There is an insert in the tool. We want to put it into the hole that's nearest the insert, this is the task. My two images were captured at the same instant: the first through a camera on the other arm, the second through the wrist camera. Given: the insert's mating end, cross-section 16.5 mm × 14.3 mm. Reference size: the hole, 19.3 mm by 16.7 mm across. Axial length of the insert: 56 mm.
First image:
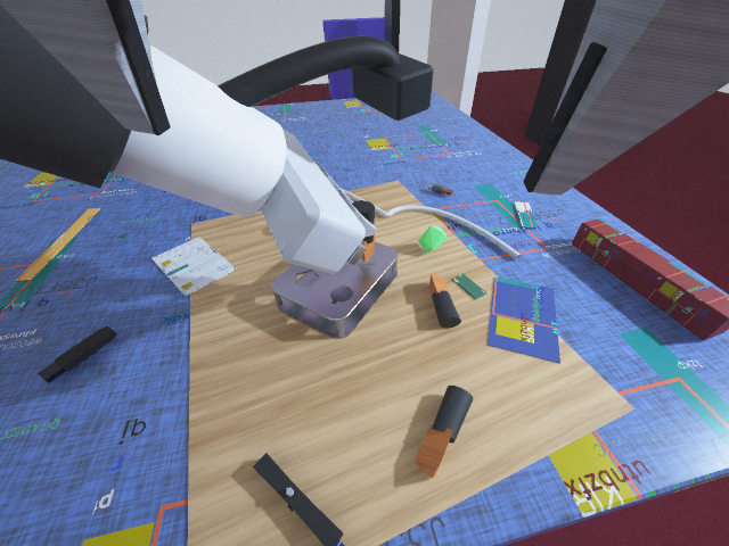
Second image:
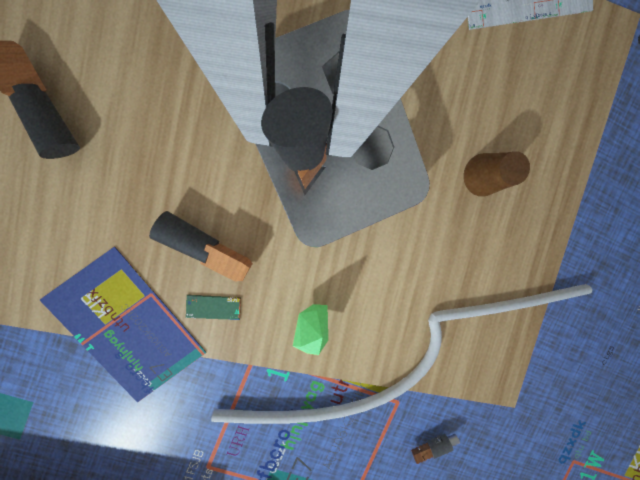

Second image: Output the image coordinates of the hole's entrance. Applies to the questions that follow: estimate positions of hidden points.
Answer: (307, 174)
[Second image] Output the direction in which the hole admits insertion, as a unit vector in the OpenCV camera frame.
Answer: [-0.09, -0.10, 0.99]
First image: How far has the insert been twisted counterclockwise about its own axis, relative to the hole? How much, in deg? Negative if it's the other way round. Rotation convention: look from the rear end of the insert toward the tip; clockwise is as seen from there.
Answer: 0
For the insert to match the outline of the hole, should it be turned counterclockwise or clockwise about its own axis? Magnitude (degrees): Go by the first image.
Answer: 0 deg
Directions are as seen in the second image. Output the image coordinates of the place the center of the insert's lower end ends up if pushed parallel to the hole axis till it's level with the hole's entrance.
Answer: (306, 174)
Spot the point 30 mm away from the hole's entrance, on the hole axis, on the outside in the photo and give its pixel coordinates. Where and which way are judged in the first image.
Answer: (364, 240)
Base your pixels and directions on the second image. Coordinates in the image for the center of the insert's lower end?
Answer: (307, 170)
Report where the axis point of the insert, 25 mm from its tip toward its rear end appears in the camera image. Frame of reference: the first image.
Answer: (364, 237)
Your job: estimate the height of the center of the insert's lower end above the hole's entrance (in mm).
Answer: 11.1
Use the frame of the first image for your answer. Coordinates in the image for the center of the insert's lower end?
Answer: (365, 257)
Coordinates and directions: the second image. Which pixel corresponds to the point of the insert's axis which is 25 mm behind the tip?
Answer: (304, 154)
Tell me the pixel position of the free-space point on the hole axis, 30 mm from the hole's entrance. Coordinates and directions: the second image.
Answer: (310, 162)
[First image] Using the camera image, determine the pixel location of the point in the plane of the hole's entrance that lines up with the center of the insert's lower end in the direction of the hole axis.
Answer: (365, 267)
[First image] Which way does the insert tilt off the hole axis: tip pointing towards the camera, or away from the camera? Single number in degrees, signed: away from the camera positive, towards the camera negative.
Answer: 6
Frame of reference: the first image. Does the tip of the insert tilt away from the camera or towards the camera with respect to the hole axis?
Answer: away
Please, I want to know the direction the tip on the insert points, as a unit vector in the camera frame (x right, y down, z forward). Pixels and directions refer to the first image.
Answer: [0.01, 0.65, 0.76]
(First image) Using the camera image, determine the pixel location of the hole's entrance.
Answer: (365, 267)
